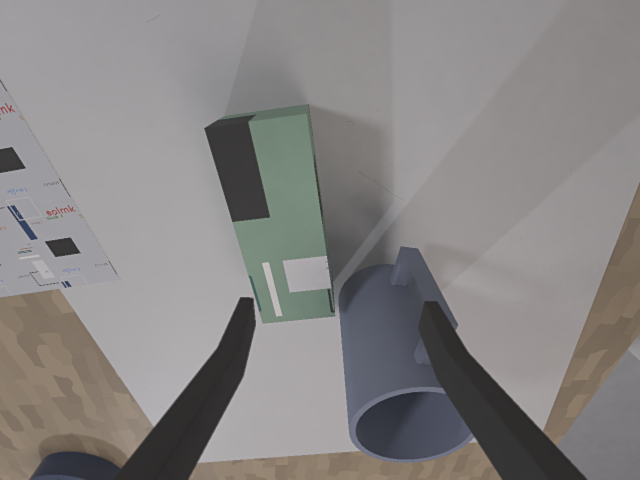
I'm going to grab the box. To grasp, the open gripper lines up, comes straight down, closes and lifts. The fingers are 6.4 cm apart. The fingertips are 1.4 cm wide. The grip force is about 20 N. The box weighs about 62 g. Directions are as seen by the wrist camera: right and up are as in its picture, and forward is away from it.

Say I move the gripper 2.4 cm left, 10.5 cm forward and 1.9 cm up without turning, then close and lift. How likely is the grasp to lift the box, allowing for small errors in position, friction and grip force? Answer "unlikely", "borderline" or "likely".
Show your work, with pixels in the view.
Open fingertips: [251, 251] and [340, 253]
Their height above the table: 0.6 cm
Way in: clear.
The fingers overlap it by 3.2 cm from their tips.
Width at the pads: 5.3 cm
Once gripped, the pads press on it about 10° from head-on.
Weight: about 62 g
Center of mass: [283, 223], 3.0 cm horizontally from the middle of where it's gripped
The pads can hold that.
Answer: likely
